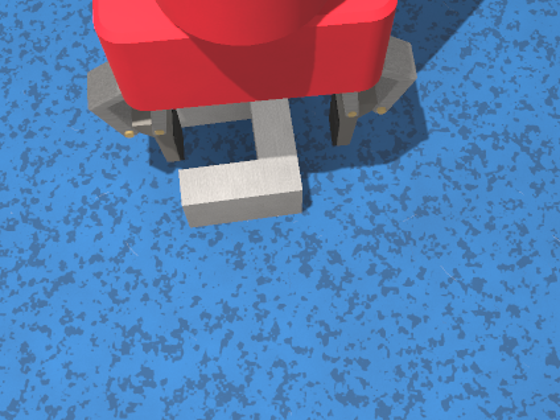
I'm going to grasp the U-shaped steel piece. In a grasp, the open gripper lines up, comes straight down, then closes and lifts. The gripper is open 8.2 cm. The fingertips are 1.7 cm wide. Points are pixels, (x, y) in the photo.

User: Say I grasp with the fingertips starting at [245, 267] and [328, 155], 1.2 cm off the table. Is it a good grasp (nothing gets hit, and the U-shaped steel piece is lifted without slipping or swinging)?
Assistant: No
